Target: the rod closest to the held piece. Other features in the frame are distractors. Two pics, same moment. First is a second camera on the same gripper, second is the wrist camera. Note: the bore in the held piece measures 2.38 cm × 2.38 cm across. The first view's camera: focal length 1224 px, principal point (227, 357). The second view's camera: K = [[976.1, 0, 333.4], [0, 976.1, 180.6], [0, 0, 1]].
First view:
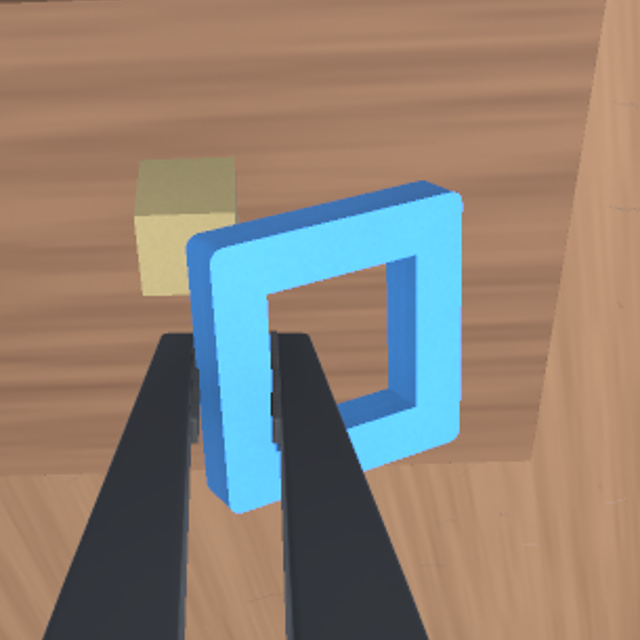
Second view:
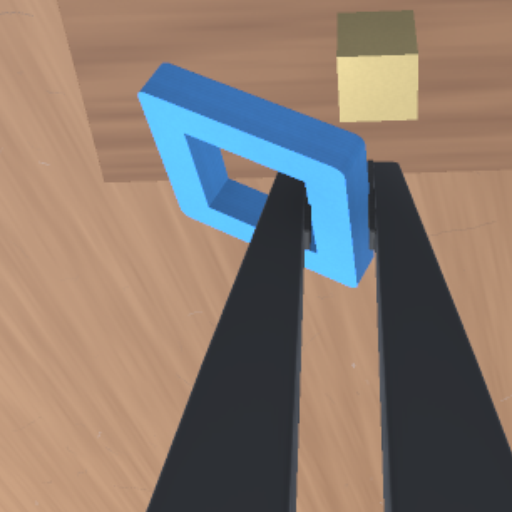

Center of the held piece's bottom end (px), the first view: (318, 336)
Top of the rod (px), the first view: (187, 255)
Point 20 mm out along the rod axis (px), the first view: (183, 335)
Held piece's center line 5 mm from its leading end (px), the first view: (336, 347)
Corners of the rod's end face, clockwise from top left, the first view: (133, 216), (234, 212), (238, 293), (142, 296)
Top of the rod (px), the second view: (378, 89)
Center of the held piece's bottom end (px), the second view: (273, 164)
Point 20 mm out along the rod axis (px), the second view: (381, 153)
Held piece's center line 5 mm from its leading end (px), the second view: (259, 185)
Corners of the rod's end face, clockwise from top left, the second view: (336, 57), (418, 54), (417, 119), (340, 122)
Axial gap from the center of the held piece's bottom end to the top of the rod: 22 mm
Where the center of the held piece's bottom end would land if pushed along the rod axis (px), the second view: (279, 94)
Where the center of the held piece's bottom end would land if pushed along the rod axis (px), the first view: (311, 248)
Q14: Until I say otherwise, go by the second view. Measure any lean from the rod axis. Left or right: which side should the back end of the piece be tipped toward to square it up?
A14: Right
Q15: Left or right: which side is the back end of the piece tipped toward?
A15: Left
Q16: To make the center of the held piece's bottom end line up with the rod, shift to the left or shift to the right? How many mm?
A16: Right, 20 mm
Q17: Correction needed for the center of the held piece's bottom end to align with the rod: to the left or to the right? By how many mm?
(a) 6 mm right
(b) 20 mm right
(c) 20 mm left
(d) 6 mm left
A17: b
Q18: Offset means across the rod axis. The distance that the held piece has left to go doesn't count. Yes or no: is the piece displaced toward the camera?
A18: No
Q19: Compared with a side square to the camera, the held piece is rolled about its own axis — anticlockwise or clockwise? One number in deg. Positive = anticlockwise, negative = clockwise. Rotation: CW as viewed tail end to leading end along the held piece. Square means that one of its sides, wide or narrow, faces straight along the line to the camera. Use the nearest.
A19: 25
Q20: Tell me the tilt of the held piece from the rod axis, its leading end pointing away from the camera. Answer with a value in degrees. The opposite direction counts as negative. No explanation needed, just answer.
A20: -18
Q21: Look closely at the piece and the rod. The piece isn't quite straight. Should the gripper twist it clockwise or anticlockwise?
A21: anticlockwise
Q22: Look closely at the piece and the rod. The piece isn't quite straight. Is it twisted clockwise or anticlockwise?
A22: clockwise
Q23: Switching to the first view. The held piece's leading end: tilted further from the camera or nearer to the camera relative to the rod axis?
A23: Further
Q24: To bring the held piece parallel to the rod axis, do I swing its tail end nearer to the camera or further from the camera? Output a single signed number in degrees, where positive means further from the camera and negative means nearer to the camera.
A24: 17
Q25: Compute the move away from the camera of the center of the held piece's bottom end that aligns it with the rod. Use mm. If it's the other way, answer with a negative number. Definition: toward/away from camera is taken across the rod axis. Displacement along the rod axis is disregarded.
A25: 1
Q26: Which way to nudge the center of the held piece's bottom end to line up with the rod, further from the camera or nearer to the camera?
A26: Further
